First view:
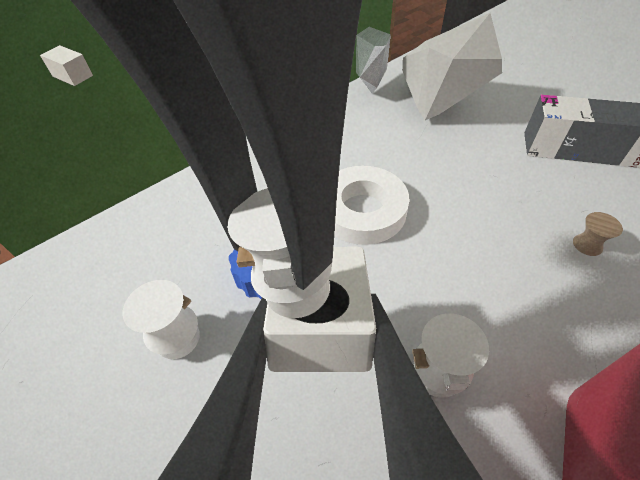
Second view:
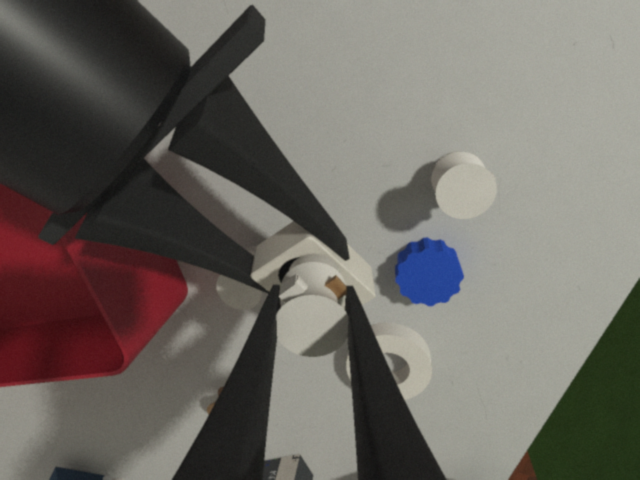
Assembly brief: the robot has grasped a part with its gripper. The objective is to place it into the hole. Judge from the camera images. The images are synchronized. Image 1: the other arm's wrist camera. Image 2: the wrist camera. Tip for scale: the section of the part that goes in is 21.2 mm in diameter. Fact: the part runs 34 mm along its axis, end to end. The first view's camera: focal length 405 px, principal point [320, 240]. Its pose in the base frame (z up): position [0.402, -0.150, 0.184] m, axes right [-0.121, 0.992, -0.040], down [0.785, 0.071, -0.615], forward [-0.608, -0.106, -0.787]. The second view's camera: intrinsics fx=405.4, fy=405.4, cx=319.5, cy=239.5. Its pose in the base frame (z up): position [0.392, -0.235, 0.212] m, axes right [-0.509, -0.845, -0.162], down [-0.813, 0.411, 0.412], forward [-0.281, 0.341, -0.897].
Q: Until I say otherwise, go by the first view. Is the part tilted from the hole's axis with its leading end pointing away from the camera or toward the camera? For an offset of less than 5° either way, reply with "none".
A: away

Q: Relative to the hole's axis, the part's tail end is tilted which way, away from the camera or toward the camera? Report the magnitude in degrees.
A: toward, 11.5°

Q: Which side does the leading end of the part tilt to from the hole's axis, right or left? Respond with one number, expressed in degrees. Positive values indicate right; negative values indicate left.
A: 9.4

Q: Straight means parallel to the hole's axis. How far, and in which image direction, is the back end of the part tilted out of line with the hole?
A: 9.4° to the left
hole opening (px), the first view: [316, 299]
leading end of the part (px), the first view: [298, 291]
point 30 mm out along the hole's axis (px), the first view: [315, 222]
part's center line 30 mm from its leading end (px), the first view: [277, 226]
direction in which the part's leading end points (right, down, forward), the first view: [0.16, 0.68, 0.71]
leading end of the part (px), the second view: [314, 275]
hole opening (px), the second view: [304, 276]
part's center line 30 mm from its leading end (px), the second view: [312, 319]
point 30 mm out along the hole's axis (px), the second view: [302, 334]
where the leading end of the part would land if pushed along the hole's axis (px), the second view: [314, 269]
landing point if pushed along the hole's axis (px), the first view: [298, 300]
